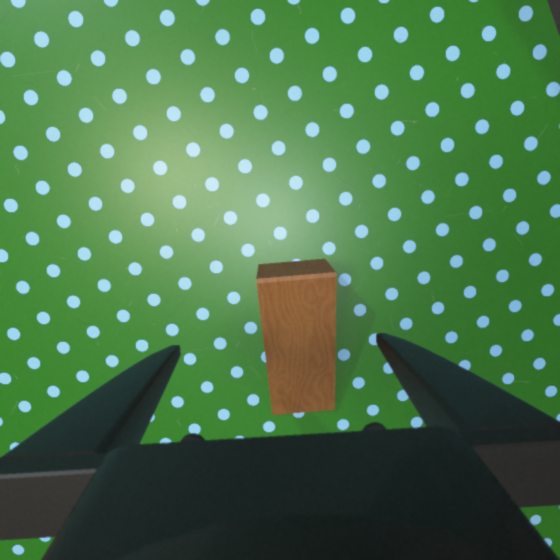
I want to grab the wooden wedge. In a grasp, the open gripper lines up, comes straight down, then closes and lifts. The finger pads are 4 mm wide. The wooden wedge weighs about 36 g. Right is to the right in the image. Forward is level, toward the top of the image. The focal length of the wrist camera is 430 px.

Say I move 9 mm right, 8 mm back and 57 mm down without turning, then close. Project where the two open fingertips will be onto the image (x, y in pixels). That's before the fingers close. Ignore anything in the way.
(222, 323) and (366, 315)

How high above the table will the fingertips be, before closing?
9 mm

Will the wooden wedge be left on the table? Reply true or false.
false
